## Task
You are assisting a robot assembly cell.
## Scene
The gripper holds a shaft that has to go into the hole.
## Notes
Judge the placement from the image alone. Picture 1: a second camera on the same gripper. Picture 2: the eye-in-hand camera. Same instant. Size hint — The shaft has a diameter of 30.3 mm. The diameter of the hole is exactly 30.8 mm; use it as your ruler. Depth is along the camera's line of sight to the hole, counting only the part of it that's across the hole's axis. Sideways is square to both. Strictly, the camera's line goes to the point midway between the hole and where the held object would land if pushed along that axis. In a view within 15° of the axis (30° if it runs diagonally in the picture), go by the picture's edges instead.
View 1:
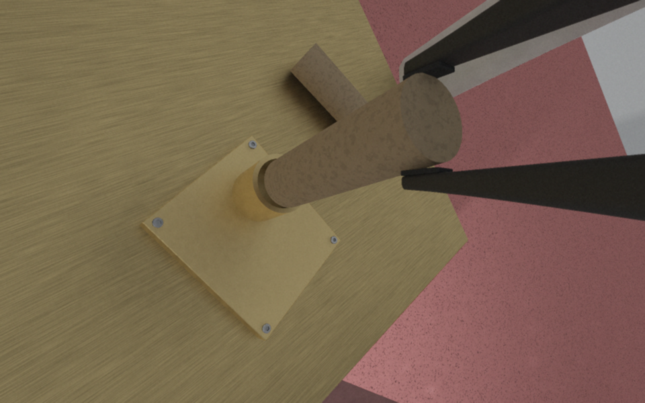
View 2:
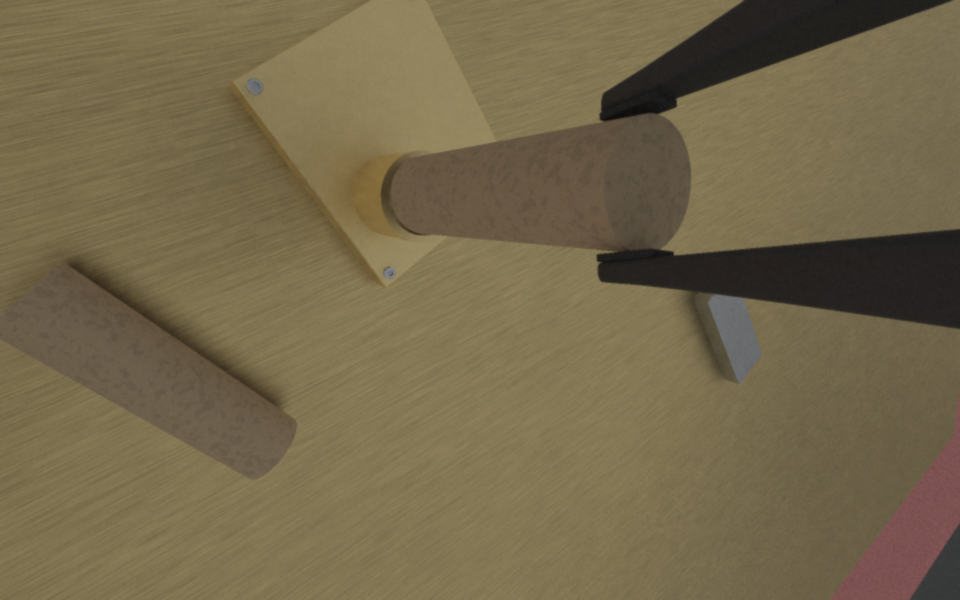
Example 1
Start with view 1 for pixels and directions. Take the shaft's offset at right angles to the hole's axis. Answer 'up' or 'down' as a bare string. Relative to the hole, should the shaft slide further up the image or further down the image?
up
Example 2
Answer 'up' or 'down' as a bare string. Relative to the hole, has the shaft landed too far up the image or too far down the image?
down
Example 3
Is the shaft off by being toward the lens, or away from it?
Away from the lens, 1 mm.
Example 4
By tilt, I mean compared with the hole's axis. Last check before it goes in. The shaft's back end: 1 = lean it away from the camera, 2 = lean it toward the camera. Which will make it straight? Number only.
1
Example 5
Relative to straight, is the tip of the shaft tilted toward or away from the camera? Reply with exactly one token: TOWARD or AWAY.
AWAY
